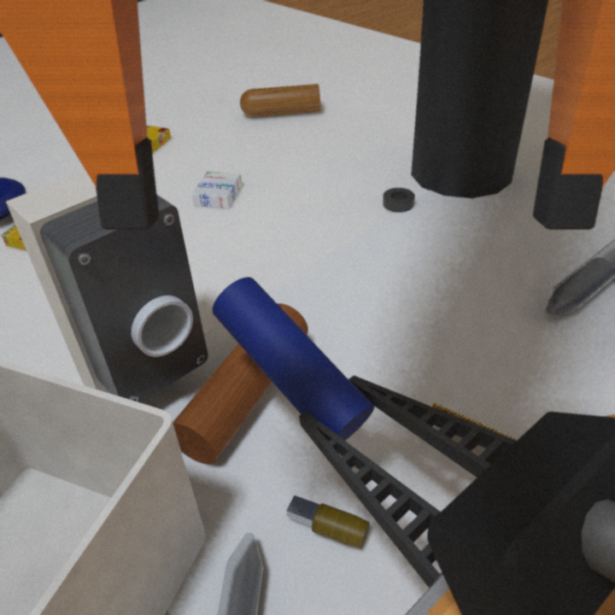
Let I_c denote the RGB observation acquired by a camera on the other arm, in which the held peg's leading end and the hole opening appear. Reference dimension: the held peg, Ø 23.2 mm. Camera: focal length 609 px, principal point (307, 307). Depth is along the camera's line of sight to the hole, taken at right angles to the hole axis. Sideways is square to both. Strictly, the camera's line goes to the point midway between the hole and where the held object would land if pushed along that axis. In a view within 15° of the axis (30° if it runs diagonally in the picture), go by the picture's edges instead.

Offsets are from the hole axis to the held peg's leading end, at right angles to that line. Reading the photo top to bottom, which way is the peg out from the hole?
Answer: Toward the top
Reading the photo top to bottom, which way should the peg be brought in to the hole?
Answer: Toward the bottom
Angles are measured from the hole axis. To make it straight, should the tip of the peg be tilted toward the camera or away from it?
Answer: The tip should be tilted 14° away from the camera.
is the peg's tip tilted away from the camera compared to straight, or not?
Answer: no
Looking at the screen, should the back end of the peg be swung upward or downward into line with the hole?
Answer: upward
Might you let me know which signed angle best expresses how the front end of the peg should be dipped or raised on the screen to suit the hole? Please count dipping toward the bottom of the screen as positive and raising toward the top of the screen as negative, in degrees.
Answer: +9°
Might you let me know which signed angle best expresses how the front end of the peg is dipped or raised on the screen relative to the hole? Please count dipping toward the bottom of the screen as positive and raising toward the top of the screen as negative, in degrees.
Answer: -9°
